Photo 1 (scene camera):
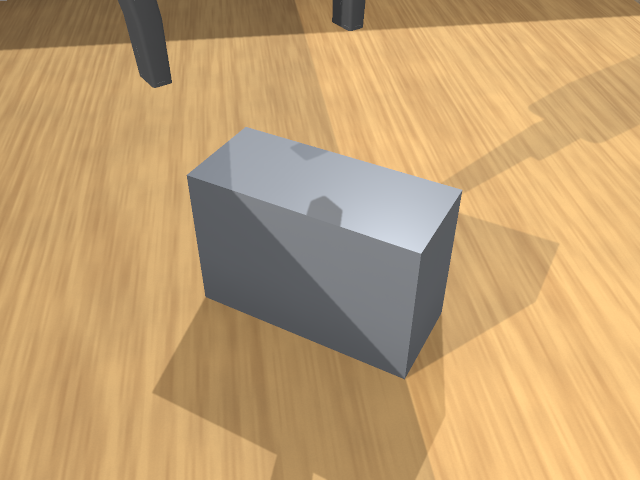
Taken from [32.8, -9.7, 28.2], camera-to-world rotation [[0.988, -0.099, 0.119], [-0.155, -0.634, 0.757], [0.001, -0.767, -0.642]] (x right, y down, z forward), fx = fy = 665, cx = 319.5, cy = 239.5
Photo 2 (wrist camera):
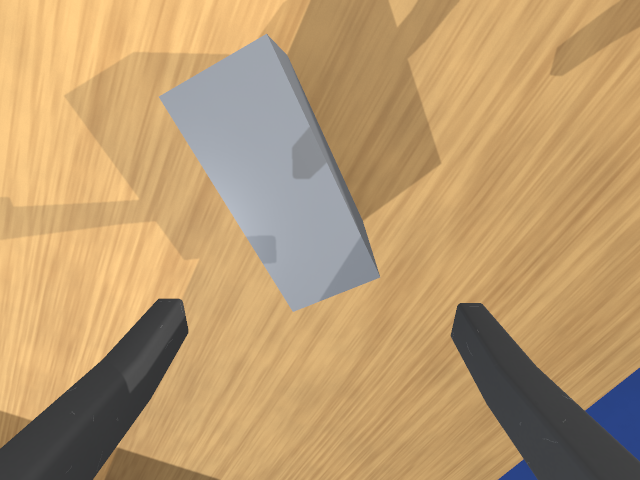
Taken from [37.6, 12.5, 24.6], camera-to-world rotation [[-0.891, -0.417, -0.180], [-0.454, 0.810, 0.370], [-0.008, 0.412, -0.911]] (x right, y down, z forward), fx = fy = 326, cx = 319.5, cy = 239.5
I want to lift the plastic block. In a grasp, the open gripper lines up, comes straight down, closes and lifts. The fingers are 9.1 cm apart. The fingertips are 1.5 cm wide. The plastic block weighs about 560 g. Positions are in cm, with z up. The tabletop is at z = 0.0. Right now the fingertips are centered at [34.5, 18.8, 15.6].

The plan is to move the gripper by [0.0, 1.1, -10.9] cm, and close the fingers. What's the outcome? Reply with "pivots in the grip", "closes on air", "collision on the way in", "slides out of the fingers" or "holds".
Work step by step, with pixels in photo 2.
Open fingertips: [244, 224] and [382, 226]
Their height above the table: 4.7 cm
Way in: clear.
The fingers overlap it by 4.1 cm from their tips.
Width at the pads: 6.7 cm
Once gripped, the pads press on it about 25° from head-on.
Weight: about 560 g
Center of mass: [290, 176], 3.6 cm horizontally from the middle of where it's gripped
That's more twist than the pads can resist.
Answer: pivots in the grip

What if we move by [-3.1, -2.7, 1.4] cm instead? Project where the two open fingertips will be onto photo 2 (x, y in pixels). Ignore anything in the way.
[301, 319] and [617, 324]

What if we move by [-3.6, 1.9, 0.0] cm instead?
[262, 388] and [501, 392]

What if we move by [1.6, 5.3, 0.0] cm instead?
[105, 398] and [337, 402]

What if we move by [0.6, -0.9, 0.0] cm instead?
[176, 289] and [455, 294]

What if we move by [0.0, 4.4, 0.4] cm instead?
[146, 407] and [386, 411]

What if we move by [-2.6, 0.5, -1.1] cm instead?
[257, 335] and [491, 338]

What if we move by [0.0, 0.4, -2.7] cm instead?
[207, 284] and [424, 287]

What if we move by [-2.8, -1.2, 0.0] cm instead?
[275, 322] and [542, 326]
